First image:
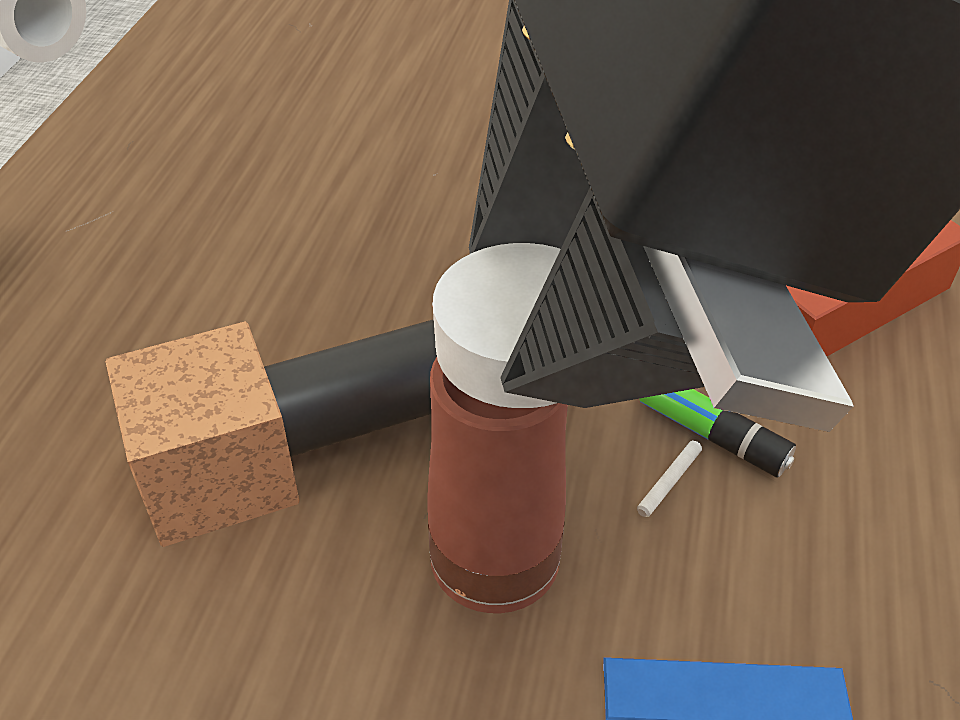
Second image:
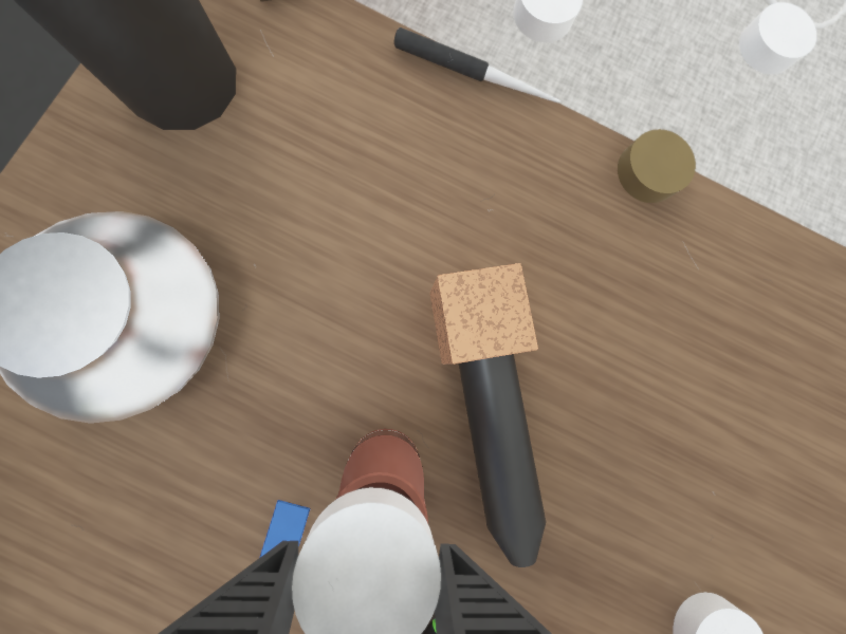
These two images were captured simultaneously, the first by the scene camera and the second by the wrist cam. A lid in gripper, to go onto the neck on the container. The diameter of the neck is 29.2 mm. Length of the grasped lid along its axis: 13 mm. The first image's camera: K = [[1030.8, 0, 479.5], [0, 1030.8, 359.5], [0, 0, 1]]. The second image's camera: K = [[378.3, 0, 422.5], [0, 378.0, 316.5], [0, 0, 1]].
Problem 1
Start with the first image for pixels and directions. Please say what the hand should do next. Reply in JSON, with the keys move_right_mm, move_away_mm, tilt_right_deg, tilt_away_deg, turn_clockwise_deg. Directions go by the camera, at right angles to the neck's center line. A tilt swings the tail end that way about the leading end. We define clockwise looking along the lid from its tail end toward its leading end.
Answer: {"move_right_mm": -4.2, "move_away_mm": 0.7, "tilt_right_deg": 2, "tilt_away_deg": -1, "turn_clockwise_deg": 0}
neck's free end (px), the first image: (500, 375)
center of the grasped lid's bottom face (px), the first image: (521, 345)
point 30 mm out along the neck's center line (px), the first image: (503, 266)
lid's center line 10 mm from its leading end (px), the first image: (521, 309)
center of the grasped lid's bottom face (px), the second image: (369, 555)
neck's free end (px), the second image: (378, 525)
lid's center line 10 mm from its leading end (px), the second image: (368, 575)
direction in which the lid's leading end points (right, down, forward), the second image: [-0.10, 0.15, 0.98]
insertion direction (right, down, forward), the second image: [-0.07, 0.13, 0.99]
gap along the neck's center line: 10 mm
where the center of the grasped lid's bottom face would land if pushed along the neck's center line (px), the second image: (372, 539)
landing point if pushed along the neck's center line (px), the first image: (519, 378)

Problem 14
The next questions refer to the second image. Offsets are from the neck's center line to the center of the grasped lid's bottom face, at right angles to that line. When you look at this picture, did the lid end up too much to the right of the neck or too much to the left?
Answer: left

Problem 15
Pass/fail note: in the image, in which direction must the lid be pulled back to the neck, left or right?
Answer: Right
